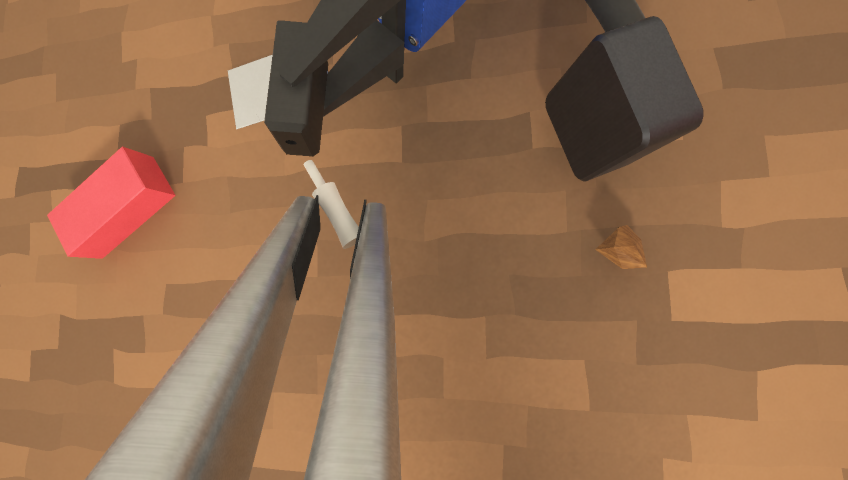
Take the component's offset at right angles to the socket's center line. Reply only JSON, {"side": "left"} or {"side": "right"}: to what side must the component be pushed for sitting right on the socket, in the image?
{"side": "left"}
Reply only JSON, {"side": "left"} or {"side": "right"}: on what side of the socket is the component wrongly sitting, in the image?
{"side": "right"}
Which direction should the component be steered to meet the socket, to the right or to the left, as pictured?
It should be steered to the left.
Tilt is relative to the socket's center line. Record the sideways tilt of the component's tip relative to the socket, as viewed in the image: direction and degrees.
Left, 33°
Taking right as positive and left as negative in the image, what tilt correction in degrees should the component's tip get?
33°
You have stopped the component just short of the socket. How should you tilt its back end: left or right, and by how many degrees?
Left, 33°
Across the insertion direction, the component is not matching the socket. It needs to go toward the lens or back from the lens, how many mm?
Back from the lens, 2.7 mm.
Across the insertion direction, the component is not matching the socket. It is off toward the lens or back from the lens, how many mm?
Toward the lens, 2.7 mm.
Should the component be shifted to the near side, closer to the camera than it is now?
No
